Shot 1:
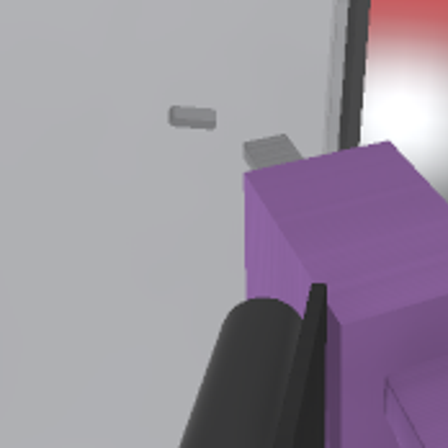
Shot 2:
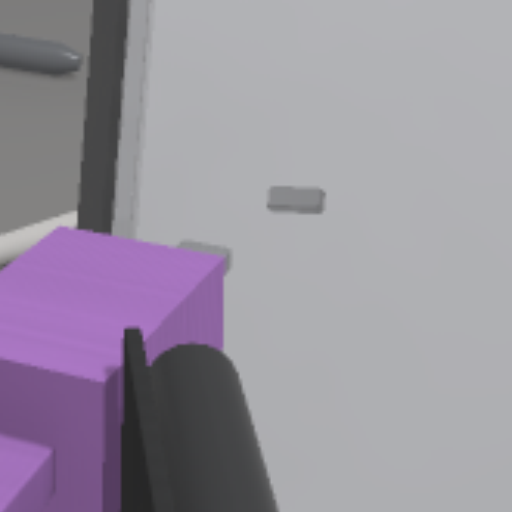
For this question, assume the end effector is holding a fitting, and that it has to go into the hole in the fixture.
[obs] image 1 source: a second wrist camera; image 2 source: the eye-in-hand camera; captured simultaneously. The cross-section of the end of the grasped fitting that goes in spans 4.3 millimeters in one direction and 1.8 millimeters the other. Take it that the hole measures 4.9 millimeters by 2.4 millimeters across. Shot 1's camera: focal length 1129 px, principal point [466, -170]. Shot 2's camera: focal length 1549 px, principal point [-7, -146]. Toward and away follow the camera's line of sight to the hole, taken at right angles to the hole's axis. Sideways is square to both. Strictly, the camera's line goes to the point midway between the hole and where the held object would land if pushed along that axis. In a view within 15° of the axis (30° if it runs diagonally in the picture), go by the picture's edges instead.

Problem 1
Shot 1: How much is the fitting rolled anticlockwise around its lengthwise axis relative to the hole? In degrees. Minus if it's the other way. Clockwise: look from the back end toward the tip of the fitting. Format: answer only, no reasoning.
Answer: 4

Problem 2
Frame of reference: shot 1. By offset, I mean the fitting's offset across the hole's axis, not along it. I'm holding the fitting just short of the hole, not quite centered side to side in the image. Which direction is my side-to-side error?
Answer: Rightward.

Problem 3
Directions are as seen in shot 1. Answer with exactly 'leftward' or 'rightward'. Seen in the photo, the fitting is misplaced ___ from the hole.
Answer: rightward

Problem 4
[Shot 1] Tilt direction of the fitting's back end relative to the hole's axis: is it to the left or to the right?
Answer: Right

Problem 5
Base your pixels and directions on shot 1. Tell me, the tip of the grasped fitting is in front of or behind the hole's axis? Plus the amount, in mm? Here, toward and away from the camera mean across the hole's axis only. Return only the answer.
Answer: In front, 5 mm

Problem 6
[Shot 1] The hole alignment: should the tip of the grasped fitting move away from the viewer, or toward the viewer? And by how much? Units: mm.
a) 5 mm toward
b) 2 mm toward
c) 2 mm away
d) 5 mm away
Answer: d
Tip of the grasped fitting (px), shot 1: [264, 145]
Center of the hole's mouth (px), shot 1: [192, 117]
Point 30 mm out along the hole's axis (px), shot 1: [102, 295]
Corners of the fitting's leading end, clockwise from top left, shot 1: [242, 142], [286, 133], [286, 149], [242, 158]
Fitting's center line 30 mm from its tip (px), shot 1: [391, 326]
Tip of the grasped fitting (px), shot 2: [207, 253]
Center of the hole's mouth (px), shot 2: [296, 200]
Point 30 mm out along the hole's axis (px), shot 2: [383, 357]
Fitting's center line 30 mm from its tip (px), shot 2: [49, 412]
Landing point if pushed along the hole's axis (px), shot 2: [193, 216]
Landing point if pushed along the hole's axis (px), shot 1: [278, 106]
